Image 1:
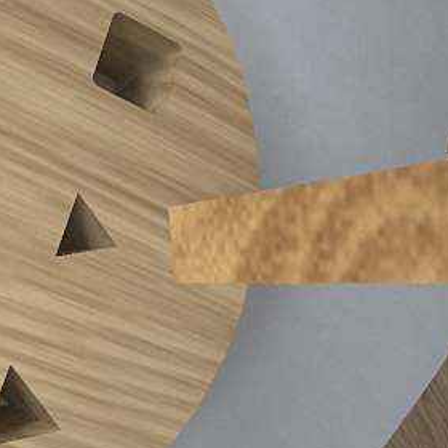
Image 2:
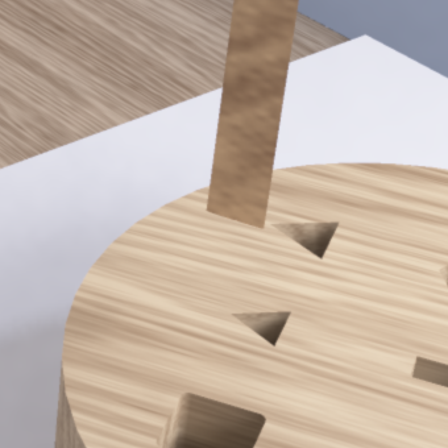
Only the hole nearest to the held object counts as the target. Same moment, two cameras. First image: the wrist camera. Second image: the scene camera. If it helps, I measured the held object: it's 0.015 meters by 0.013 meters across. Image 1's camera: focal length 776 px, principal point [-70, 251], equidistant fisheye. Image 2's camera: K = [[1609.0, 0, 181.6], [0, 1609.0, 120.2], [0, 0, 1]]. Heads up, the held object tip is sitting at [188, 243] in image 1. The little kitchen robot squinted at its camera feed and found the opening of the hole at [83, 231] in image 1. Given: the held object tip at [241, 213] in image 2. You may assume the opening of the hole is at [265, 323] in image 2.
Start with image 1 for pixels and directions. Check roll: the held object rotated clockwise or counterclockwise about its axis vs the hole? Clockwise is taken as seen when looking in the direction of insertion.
Counterclockwise
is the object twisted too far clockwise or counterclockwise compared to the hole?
counterclockwise
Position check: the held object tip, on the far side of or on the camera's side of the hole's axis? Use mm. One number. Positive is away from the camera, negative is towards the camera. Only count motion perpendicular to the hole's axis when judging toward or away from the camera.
+9
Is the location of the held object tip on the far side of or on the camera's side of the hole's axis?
Far side
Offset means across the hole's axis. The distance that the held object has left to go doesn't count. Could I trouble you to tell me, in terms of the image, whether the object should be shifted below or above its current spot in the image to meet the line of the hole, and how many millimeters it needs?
Above, 5 mm
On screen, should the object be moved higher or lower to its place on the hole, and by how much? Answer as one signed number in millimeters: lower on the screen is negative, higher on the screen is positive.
+5 mm
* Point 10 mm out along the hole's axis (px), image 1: [102, 229]
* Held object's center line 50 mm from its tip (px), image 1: [365, 228]
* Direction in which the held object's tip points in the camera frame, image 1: [-0.22, 0.03, 0.97]
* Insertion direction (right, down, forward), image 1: [-0.22, 0.03, 0.97]
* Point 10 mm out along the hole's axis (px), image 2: [270, 291]
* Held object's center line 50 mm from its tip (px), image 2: [267, 30]
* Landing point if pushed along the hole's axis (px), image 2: [226, 312]
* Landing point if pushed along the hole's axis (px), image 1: [121, 249]
